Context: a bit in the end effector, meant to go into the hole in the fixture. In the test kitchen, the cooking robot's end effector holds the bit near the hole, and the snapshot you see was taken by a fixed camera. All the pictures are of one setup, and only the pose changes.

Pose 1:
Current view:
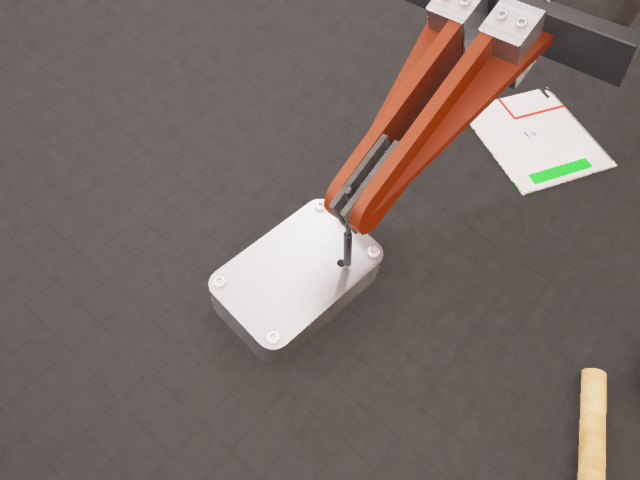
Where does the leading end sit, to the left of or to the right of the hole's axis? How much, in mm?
right, 2.7 mm
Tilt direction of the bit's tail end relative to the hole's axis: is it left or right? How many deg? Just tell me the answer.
left, 7°
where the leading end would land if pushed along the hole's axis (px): (346, 265)
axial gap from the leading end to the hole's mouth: 2.0 mm

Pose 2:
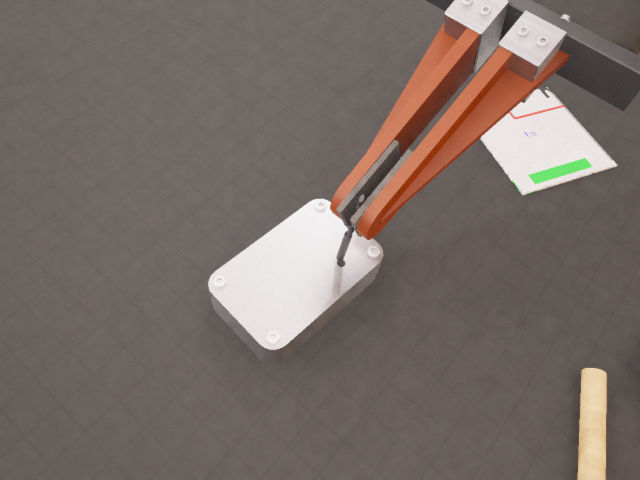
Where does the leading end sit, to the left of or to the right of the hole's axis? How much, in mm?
left, 1.1 mm
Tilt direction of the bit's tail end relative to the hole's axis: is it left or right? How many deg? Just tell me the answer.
right, 3°
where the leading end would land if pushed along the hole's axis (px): (339, 258)
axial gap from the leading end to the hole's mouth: 0.5 mm

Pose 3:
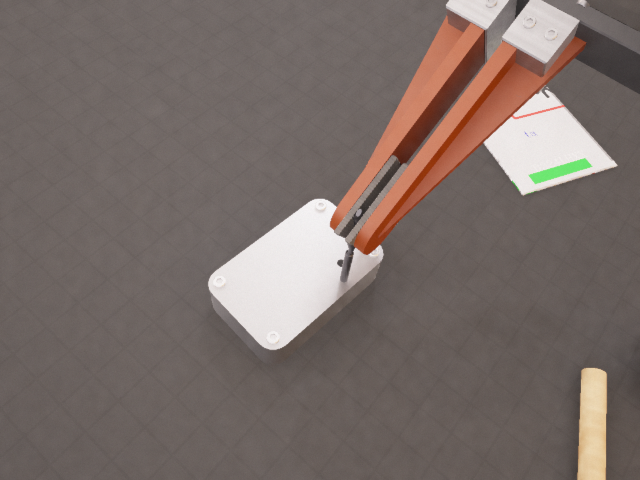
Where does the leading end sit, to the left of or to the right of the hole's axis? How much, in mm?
right, 2.7 mm
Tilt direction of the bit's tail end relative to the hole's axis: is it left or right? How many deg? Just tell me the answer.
left, 1°
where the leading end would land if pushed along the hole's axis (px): (343, 279)
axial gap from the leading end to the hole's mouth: 0.2 mm

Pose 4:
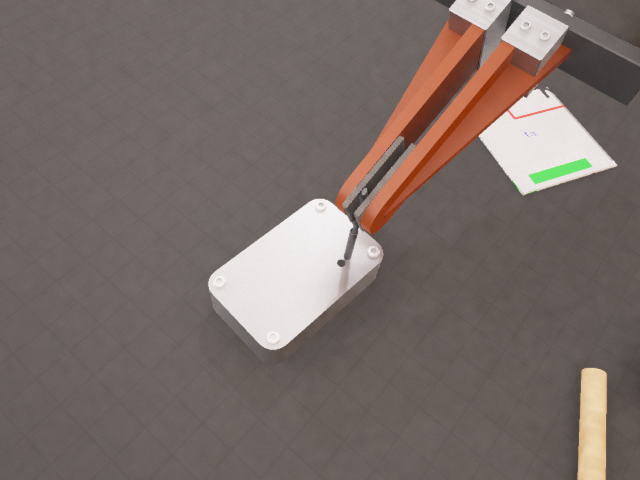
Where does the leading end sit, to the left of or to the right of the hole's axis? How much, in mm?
right, 2.0 mm
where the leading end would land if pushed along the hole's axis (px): (347, 258)
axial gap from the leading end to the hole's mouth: 1.0 mm

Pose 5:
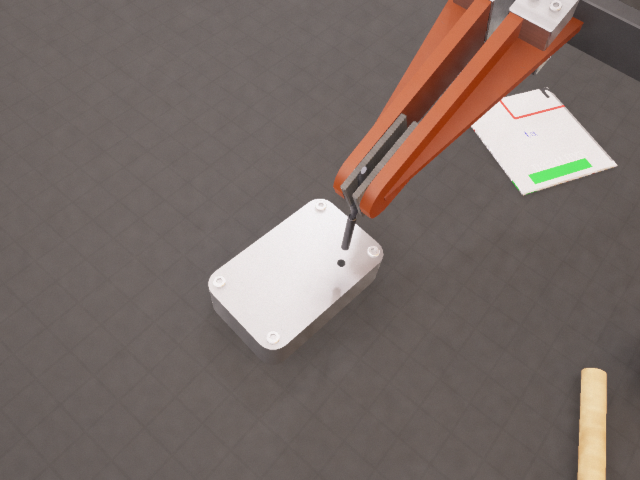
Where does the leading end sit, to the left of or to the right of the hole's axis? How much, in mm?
0.0 mm
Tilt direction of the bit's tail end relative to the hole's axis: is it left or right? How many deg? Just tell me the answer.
0°
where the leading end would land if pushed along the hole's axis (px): (341, 263)
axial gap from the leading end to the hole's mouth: 13.1 mm

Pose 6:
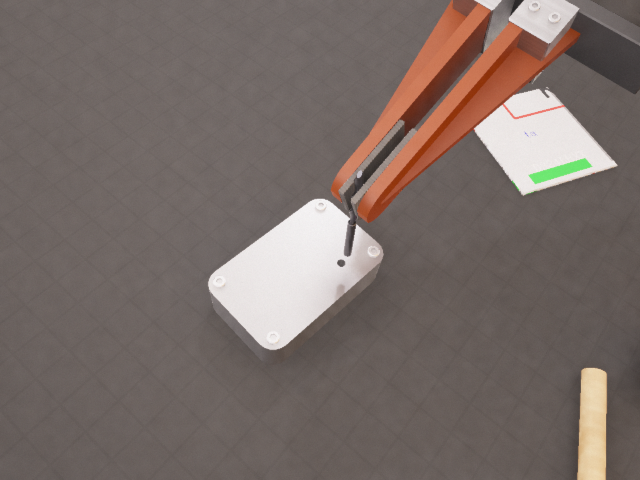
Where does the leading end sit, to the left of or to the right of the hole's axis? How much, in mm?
right, 1.6 mm
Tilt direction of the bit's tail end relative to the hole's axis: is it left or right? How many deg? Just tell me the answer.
left, 3°
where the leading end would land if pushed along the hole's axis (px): (344, 265)
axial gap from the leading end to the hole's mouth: 10.4 mm

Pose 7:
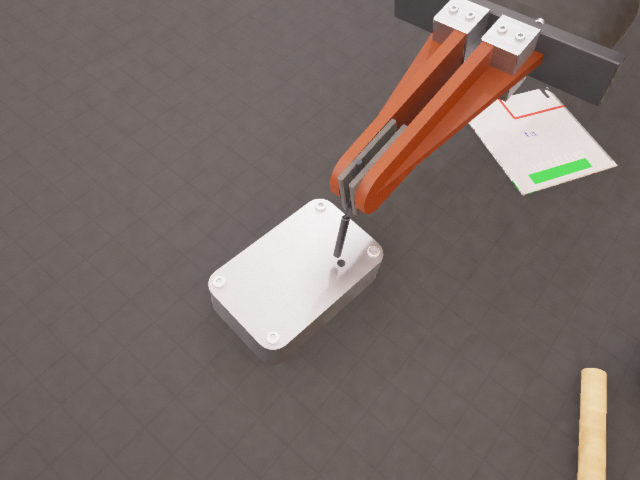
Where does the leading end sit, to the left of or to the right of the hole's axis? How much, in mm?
left, 2.6 mm
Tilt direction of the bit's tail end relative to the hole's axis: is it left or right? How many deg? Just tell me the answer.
right, 1°
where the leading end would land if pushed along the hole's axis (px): (335, 261)
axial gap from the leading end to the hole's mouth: 4.9 mm

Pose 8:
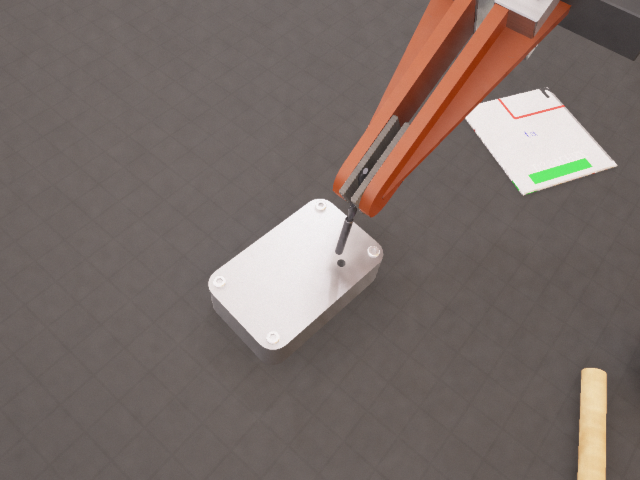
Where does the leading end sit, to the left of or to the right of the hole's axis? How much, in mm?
left, 2.2 mm
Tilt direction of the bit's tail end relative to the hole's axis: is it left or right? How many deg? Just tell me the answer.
right, 3°
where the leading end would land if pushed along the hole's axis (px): (337, 259)
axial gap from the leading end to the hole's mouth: 6.3 mm
